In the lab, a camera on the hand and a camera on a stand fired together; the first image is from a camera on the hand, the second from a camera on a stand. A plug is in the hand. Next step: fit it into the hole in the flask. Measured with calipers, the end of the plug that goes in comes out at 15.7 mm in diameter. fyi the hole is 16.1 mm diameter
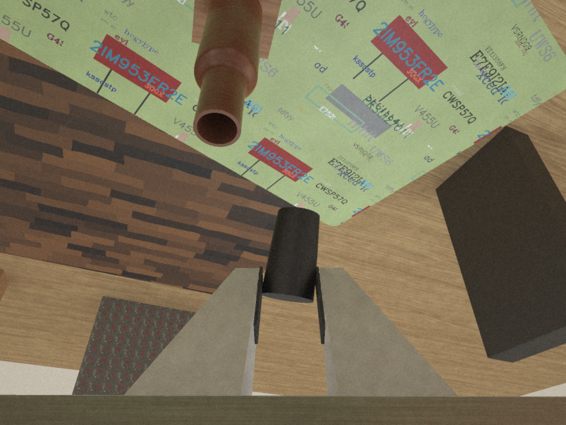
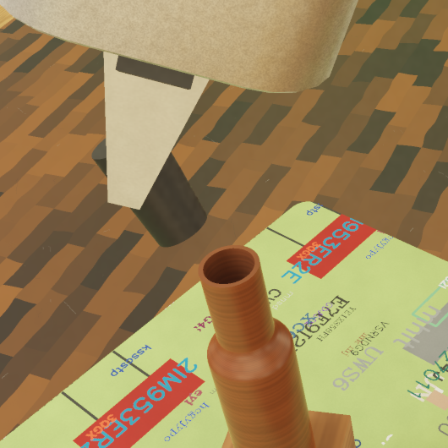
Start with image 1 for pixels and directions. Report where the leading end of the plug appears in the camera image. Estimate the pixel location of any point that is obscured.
(298, 214)
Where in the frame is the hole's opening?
(217, 129)
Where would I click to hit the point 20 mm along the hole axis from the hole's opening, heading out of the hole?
(211, 164)
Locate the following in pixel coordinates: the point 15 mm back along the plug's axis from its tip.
(292, 258)
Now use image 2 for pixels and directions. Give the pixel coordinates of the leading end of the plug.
(182, 228)
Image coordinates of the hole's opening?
(228, 265)
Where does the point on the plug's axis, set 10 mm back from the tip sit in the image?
(161, 197)
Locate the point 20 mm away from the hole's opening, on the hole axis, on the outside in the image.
(215, 215)
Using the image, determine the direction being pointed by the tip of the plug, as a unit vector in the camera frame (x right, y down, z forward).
[0.45, 0.77, 0.45]
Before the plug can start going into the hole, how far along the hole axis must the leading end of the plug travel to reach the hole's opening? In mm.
42.0 mm
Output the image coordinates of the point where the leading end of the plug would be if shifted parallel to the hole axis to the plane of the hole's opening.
(215, 343)
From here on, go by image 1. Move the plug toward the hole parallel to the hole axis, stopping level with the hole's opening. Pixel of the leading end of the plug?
(296, 131)
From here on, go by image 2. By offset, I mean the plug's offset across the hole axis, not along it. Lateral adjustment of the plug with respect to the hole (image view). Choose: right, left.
Right
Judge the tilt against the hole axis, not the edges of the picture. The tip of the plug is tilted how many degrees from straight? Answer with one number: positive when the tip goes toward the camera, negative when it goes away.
+13°
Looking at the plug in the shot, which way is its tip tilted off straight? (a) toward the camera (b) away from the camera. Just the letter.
a
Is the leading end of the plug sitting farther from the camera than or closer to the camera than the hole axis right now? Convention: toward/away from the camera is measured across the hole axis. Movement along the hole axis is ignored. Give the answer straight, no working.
Closer
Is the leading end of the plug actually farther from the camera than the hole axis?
No
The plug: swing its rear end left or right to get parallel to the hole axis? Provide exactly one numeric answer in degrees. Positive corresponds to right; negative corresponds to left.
16
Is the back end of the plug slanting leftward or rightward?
It slants leftward.
